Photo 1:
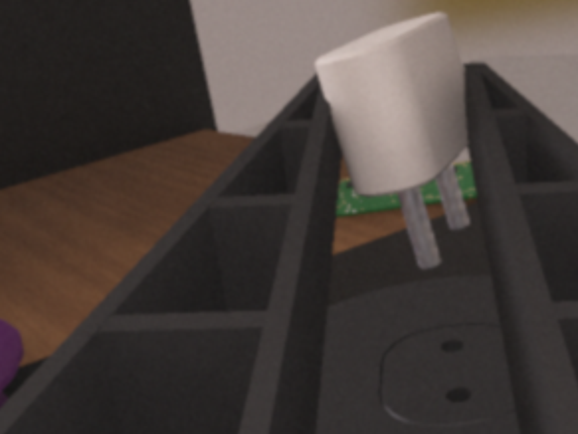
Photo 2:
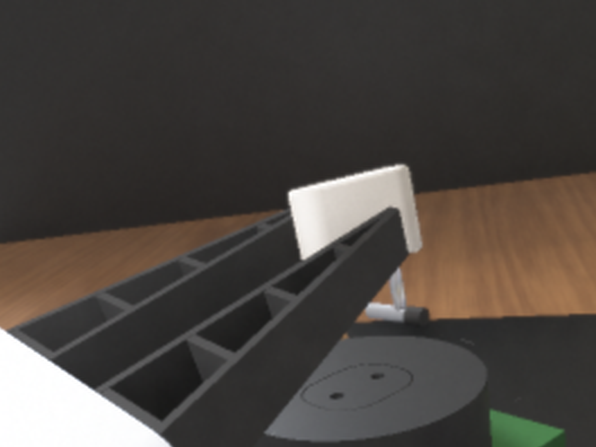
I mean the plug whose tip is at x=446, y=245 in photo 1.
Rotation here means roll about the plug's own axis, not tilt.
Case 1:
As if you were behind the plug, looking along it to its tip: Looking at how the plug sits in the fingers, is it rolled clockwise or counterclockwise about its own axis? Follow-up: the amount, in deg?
clockwise, 23°
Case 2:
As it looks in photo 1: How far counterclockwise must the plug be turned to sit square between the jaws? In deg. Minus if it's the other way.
+23
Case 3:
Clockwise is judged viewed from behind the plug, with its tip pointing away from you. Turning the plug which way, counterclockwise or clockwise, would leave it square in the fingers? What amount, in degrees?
counterclockwise, 23°
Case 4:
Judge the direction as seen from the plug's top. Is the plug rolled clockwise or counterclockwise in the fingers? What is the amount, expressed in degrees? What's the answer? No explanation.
clockwise, 23°
